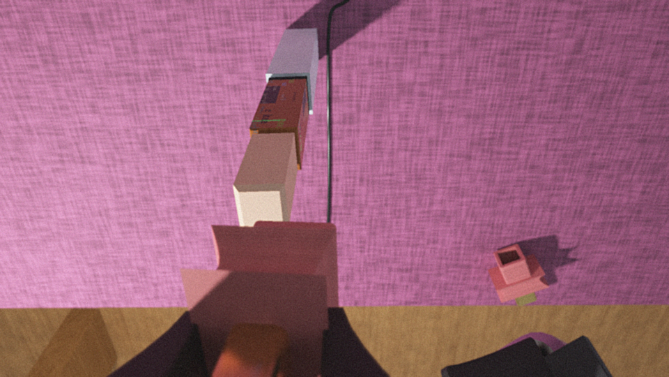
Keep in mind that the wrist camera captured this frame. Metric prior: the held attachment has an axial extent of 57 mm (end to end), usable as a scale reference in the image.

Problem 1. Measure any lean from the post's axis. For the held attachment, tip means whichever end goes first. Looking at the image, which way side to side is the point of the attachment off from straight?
Right

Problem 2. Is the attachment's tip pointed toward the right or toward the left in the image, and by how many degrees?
Toward the right, 8°

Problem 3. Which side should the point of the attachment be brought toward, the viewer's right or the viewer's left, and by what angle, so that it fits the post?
The viewer's left, 8°

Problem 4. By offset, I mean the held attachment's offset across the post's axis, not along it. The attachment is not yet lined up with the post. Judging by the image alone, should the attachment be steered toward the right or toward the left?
Toward the left

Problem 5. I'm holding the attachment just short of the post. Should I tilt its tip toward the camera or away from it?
Toward the camera.

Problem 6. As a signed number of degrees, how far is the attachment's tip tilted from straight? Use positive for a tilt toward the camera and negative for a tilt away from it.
-4°

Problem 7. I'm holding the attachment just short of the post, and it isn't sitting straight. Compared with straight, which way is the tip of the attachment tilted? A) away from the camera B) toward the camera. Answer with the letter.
A
